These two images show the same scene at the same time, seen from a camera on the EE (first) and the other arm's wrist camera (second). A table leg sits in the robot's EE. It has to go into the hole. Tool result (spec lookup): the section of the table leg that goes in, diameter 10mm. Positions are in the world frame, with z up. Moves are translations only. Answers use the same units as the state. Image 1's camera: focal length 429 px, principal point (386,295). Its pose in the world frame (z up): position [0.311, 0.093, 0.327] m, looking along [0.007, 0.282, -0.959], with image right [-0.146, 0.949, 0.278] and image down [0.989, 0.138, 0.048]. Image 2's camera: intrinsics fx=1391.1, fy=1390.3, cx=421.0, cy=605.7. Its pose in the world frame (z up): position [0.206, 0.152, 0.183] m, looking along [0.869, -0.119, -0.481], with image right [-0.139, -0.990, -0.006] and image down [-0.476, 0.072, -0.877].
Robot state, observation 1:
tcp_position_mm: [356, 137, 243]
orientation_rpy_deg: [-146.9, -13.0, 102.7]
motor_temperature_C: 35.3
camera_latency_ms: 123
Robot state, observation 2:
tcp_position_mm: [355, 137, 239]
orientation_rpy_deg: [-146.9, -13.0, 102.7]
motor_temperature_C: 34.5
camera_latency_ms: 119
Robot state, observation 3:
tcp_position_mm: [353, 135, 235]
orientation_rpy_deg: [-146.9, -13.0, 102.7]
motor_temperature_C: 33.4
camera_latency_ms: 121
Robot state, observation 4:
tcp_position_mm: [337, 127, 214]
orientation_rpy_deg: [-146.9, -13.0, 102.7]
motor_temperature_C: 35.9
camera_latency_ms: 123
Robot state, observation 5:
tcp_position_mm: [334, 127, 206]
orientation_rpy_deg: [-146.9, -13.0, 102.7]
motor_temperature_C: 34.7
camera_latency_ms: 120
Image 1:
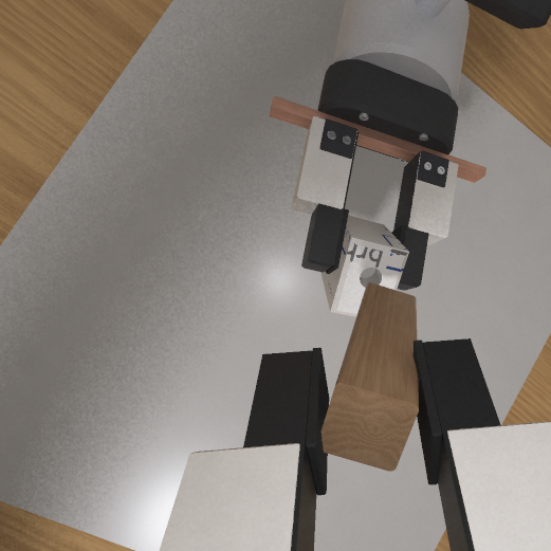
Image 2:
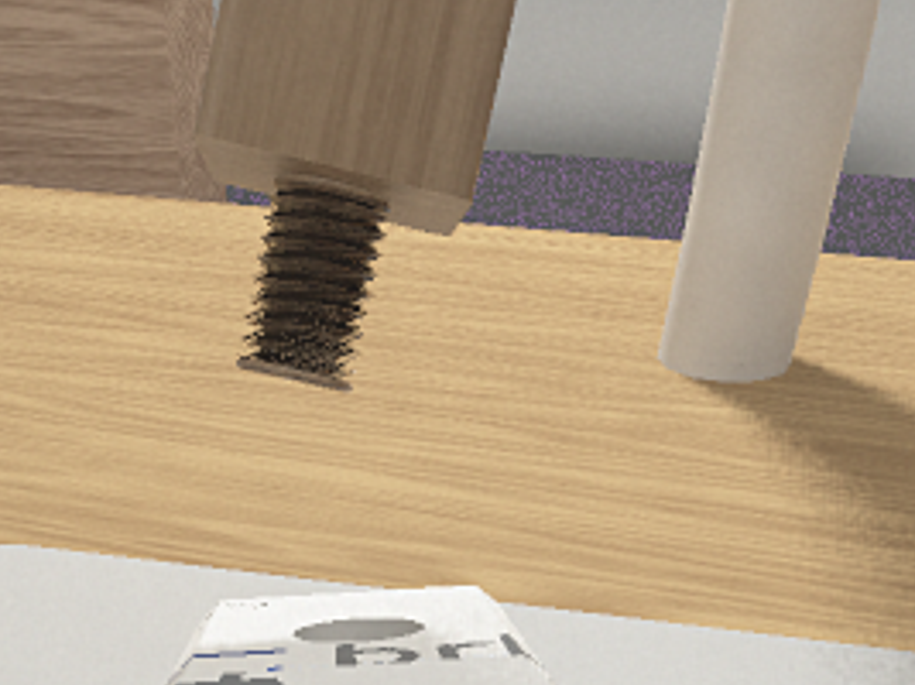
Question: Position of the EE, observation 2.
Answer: [355, 137, 239]
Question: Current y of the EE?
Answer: 127 mm
